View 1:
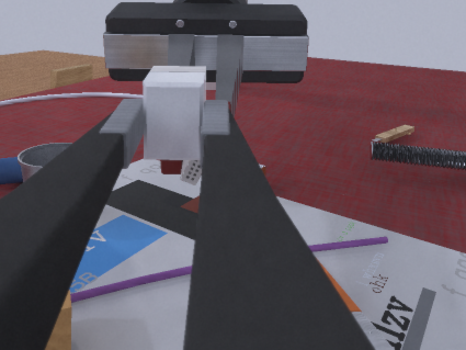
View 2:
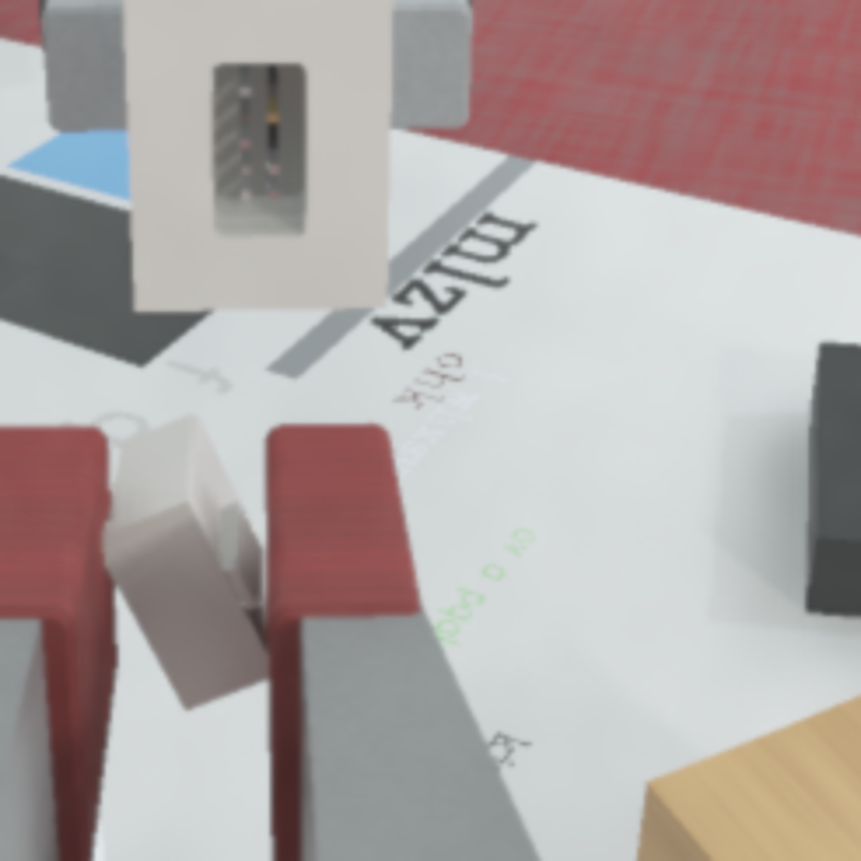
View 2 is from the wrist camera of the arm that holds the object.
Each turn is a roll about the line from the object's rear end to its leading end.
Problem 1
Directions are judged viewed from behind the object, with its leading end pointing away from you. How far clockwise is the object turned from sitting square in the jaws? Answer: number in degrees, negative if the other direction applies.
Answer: -24
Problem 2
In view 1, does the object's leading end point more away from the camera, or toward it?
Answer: Toward
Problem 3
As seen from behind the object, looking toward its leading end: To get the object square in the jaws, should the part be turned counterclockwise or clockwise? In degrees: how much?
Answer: Clockwise, 24 degrees
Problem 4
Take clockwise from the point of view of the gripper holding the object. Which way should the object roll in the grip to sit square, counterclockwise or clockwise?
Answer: Clockwise
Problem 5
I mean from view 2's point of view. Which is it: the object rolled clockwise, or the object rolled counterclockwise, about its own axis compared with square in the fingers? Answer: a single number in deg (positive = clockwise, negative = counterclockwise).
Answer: -24
